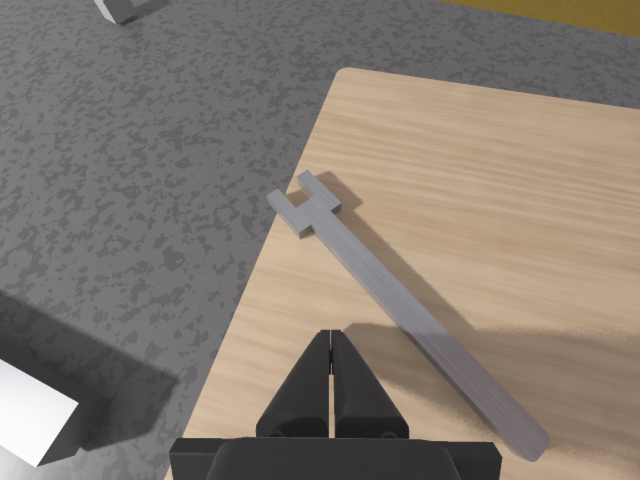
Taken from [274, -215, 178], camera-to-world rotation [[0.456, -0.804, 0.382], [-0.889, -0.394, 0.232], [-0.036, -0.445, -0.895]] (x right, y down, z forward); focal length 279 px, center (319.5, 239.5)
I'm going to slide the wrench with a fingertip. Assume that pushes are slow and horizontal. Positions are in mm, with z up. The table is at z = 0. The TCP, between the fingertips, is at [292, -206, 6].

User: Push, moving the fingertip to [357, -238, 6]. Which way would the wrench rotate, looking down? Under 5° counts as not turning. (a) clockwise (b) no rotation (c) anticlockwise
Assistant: c

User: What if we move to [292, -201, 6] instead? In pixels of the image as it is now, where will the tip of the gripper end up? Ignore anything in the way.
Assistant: [323, 337]

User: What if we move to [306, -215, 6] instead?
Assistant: [355, 326]

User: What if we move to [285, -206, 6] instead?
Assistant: [325, 353]
